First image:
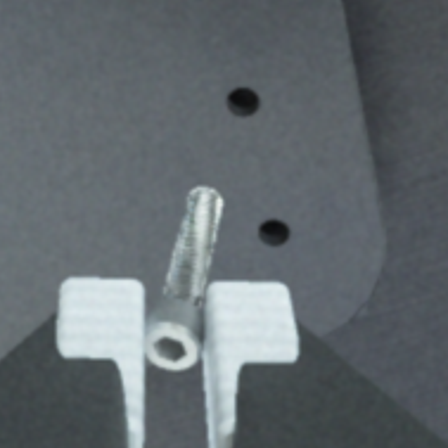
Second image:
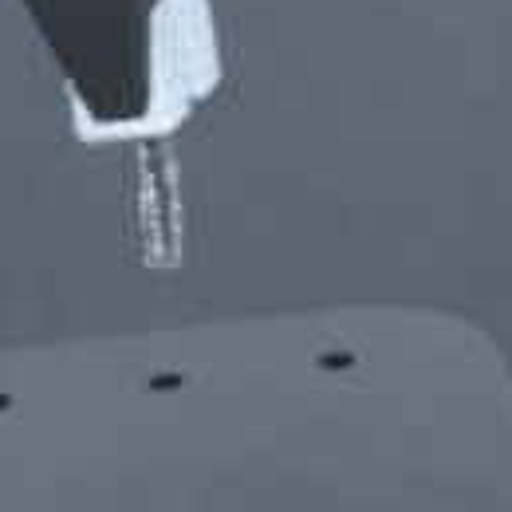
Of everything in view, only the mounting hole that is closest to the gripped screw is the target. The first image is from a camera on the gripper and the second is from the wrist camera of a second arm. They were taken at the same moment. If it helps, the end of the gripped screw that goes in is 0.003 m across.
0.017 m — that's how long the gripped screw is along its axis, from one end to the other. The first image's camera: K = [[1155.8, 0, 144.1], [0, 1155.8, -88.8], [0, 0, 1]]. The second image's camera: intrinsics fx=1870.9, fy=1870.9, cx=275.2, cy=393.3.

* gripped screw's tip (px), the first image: (205, 200)
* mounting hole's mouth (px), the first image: (243, 102)
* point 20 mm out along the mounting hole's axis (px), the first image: (240, 230)
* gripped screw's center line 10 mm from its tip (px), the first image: (185, 283)
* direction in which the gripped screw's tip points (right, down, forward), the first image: [0.20, -0.44, 0.88]
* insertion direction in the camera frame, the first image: [0.09, -0.36, 0.93]
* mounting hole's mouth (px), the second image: (165, 381)
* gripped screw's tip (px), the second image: (164, 261)
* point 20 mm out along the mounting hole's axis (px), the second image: (135, 169)
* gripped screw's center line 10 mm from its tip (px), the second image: (157, 153)
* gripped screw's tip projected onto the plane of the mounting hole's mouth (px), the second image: (183, 398)
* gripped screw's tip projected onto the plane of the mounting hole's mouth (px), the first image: (211, 120)
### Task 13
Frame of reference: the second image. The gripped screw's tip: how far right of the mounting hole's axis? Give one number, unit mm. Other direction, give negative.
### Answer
+1.3
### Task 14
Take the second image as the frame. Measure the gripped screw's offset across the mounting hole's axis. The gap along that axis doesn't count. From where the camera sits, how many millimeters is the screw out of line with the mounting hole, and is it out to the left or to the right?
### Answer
1.3 mm, to the right
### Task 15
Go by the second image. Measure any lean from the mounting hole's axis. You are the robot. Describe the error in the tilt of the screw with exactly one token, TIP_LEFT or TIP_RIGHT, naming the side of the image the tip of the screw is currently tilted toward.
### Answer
TIP_LEFT
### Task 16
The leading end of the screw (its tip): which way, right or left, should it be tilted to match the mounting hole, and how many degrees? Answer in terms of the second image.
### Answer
Right, 3°
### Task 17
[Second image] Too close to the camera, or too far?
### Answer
Too close.
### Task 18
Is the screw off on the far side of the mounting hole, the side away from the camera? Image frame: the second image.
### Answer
No
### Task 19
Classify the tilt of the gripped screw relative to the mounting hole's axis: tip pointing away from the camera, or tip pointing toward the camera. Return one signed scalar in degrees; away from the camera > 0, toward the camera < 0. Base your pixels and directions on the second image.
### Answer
+8
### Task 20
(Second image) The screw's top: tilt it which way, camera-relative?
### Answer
Away from the camera.
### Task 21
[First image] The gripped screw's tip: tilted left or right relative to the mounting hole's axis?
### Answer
right
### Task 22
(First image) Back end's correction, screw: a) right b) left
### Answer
a
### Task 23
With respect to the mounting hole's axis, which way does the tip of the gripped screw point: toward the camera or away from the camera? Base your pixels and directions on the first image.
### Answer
toward
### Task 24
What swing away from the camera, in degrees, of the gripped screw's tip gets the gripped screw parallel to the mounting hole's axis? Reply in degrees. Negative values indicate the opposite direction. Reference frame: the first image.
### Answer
+6
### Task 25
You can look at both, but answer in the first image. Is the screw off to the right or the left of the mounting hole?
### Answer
It's off to the left.
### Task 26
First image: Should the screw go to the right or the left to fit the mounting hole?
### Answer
It should go to the right.
